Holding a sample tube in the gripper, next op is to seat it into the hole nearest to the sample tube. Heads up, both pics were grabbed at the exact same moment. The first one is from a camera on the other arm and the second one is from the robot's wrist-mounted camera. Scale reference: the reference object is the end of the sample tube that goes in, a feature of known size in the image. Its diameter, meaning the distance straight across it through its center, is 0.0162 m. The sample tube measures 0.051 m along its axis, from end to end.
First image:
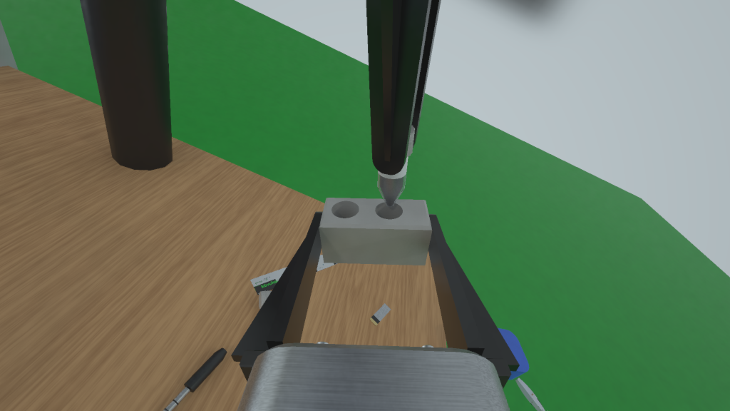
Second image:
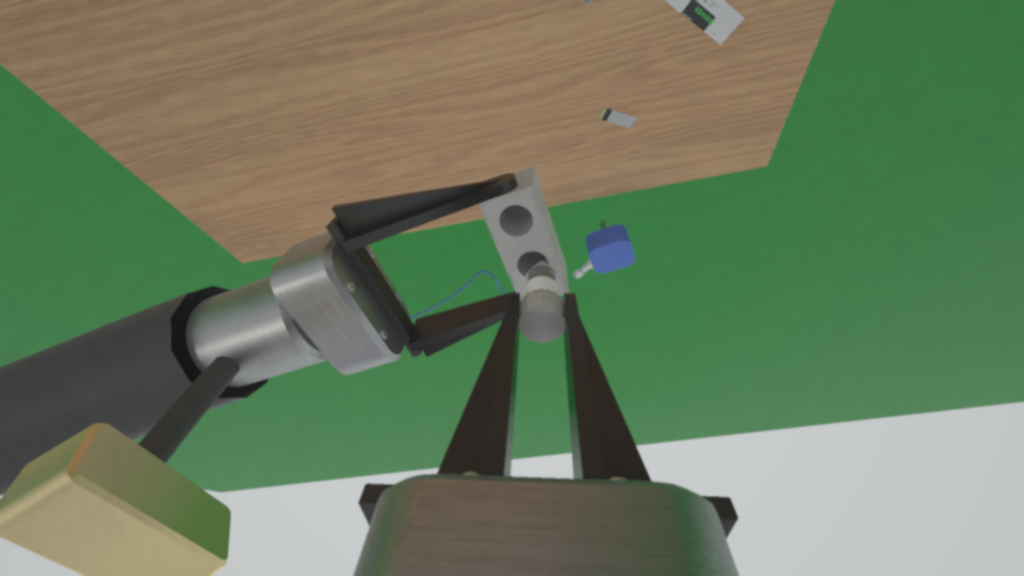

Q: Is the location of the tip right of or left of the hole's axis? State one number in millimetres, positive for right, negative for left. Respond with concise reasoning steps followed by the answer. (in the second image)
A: Tip at (541, 264), hole at (532, 265)
Gap along the axis ≈ 0.2 mm
Pushed straight in, it lands at (541, 263)
Its miss has a component of 8.6 px right
Scale that way ≈ 1.88 px/mm
Offset = 8.6 / 1.88 = 4.6 mm
Answer: 4.6
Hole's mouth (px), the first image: (388, 210)
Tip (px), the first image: (389, 205)
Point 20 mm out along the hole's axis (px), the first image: (390, 182)
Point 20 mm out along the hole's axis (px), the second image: (532, 286)
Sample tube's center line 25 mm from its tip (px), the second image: (541, 290)
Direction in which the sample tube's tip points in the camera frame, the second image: [0.05, -0.56, 0.83]
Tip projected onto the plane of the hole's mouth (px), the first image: (389, 205)

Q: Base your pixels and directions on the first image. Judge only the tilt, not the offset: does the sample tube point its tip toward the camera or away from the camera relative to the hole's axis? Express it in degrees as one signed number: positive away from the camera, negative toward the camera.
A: 0

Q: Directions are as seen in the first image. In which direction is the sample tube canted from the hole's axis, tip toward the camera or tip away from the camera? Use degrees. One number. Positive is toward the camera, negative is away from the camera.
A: 0
